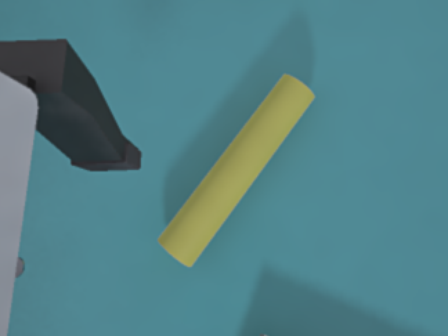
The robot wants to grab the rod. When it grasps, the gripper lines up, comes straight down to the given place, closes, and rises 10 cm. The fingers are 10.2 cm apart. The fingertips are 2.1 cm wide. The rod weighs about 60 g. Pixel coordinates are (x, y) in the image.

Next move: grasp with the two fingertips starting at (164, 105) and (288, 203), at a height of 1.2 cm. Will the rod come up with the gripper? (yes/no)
yes
